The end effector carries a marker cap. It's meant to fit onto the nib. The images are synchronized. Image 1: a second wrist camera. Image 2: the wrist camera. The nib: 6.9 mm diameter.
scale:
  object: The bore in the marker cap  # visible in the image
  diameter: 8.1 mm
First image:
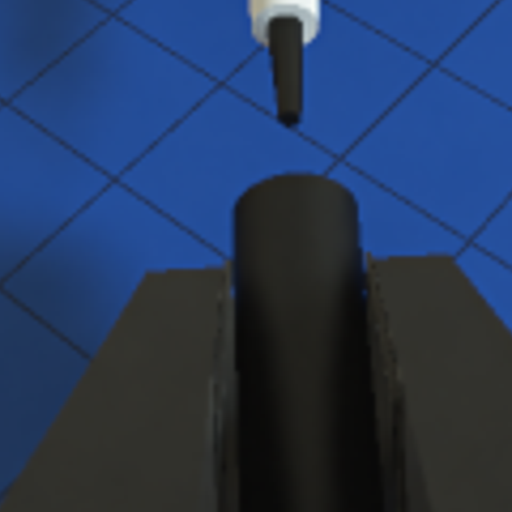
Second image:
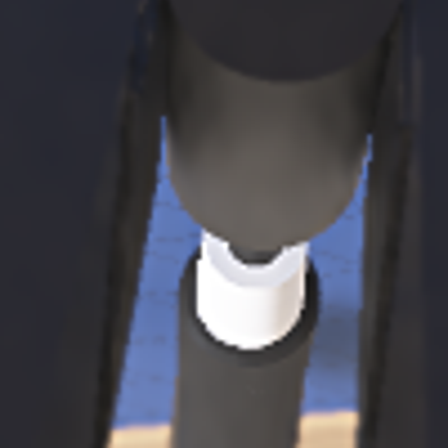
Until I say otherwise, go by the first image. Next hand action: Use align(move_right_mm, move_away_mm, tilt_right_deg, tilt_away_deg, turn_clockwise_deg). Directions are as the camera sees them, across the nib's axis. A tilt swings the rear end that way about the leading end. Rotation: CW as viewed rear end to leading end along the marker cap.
align(0.0, 0.0, 0, 0, 0)
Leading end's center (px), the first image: (295, 210)
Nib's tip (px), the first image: (290, 119)
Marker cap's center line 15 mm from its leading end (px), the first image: (303, 367)
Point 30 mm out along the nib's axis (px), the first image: (307, 427)
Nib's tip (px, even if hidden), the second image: (260, 196)
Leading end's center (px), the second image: (265, 154)
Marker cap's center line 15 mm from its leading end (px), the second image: (272, 82)
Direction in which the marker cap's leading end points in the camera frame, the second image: [-0.08, 0.30, 0.95]
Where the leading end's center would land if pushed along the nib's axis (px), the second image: (260, 196)
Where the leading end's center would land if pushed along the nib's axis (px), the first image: (290, 119)
